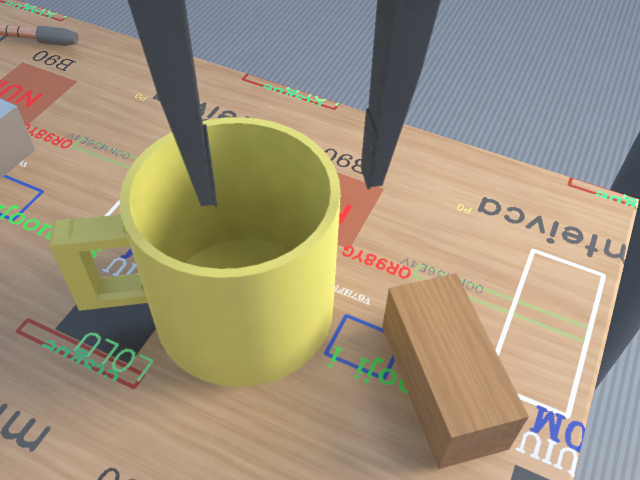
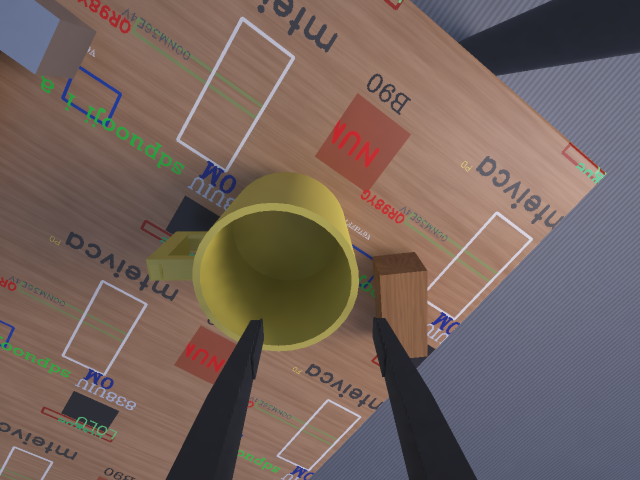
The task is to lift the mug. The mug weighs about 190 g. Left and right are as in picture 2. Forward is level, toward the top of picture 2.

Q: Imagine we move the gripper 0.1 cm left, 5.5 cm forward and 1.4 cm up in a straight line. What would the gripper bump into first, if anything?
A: Nothing
